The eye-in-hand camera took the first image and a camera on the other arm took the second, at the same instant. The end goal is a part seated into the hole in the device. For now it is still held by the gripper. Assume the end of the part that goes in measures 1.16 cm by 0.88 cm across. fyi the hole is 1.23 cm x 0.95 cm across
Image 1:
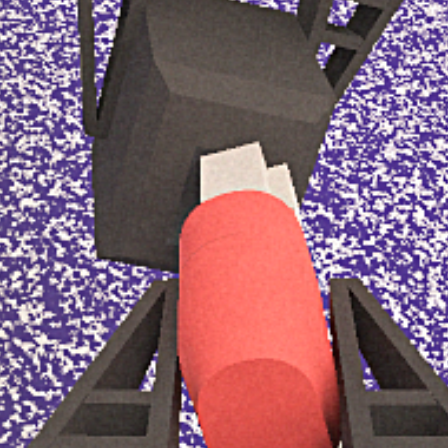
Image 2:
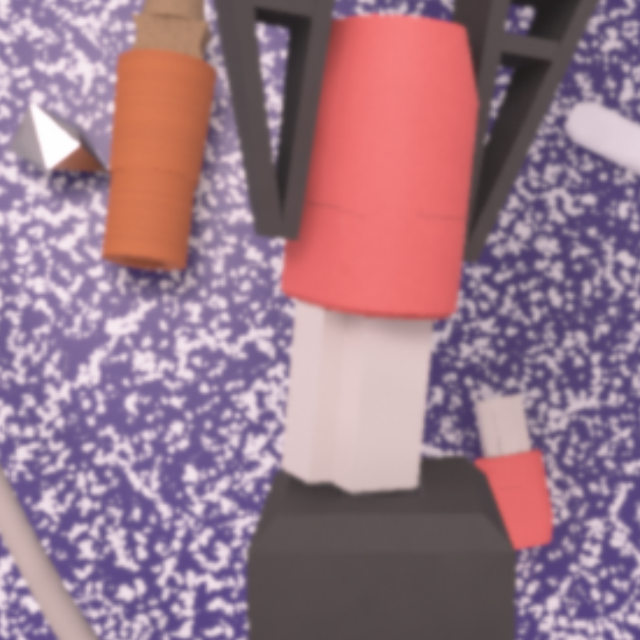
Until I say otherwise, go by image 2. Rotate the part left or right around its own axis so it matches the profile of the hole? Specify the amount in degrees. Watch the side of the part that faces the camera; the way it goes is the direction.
Left, 32°

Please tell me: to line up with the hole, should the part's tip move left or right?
Right

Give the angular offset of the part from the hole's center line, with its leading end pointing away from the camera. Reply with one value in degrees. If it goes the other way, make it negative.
1

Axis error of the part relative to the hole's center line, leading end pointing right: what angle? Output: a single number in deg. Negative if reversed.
-6

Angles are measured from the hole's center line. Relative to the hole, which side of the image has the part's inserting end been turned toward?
Left

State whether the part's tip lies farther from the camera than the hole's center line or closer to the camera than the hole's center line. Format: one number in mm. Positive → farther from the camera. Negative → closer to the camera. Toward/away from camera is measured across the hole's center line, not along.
-2.0

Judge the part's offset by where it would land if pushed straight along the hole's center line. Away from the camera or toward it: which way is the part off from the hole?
toward

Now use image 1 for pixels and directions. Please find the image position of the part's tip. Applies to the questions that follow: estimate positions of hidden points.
[243, 195]

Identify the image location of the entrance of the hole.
[213, 201]

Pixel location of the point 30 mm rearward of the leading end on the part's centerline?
[259, 364]

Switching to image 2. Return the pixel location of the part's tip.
[349, 474]

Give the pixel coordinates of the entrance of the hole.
[381, 478]

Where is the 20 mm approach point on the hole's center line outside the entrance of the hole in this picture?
[379, 255]

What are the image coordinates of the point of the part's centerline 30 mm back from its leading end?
[381, 131]

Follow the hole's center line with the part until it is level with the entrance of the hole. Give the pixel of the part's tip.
[349, 484]

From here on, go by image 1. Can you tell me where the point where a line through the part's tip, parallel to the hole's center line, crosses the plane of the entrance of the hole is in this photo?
[242, 191]

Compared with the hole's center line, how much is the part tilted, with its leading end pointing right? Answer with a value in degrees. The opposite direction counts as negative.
5

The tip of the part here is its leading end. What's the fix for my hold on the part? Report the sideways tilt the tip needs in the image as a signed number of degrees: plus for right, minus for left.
-5°

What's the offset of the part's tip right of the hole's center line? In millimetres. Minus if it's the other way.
3.4

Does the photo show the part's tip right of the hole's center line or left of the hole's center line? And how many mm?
Right, 3.4 mm
